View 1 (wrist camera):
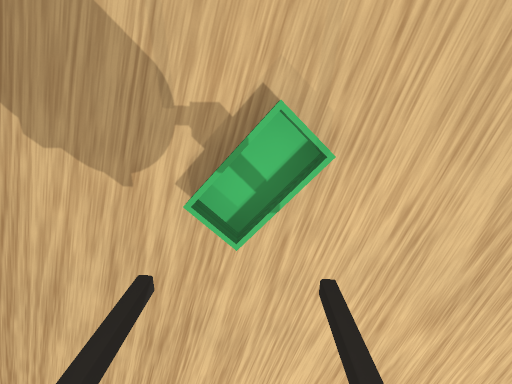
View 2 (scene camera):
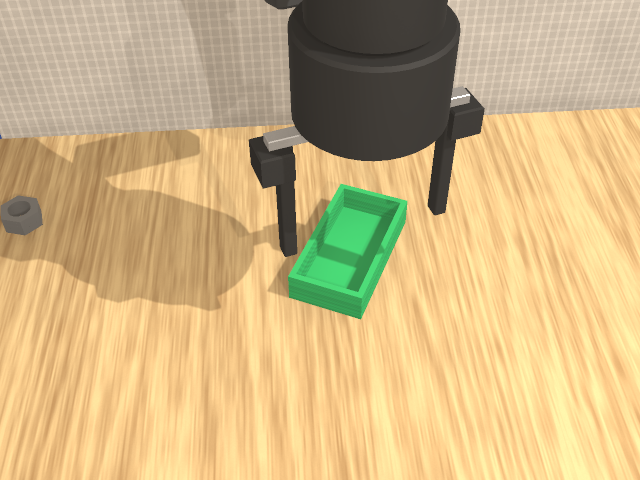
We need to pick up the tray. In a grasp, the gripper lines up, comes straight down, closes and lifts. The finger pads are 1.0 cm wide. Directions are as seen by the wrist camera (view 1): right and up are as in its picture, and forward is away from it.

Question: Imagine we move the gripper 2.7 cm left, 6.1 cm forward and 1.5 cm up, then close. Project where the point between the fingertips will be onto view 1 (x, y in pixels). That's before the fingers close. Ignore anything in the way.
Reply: (209, 235)

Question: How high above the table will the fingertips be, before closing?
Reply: 0.9 cm

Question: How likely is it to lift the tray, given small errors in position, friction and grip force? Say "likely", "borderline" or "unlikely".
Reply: unlikely

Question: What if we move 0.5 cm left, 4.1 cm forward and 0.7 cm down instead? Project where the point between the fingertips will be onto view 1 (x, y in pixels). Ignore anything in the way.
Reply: (233, 272)

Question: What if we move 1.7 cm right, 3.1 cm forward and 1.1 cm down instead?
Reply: (265, 283)

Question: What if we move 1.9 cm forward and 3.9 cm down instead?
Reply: (239, 336)

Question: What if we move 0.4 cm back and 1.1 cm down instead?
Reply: (235, 308)
